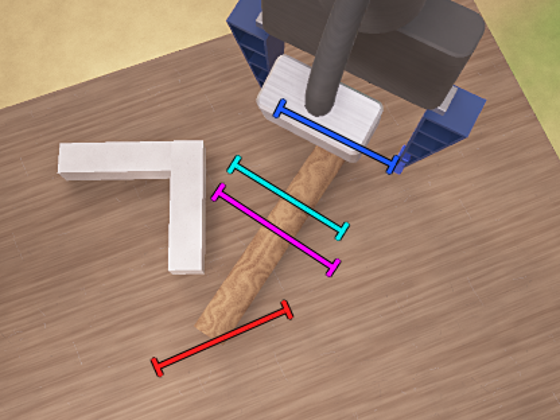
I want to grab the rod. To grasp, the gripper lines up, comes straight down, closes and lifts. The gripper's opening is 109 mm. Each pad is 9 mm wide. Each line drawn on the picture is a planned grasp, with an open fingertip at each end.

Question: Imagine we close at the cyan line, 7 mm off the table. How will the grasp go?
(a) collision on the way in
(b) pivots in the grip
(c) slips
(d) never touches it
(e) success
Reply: e
